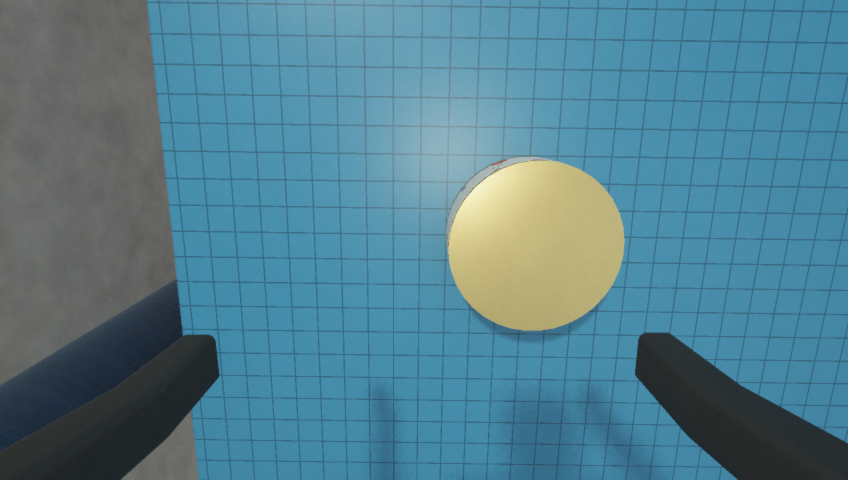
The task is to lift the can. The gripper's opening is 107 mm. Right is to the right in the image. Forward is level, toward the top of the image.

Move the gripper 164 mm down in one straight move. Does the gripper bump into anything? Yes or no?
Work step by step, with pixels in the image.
Path of the gripper's tip: [426, 357] to [426, 227]
Height above the table: 148 mm to -16 mm
After 113 mm, a finger hits the can at [537, 239].
Answer: Yes

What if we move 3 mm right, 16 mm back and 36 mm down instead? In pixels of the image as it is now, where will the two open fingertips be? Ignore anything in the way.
[275, 350] and [593, 348]

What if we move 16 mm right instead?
[280, 358] and [699, 356]

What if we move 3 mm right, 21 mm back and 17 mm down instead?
[256, 397] and [614, 396]

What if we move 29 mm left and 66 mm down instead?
[215, 278] and [489, 277]

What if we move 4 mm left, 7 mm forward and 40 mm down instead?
[255, 282] and [575, 281]

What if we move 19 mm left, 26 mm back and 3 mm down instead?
[159, 439] and [552, 438]

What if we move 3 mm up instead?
[211, 364] and [642, 362]
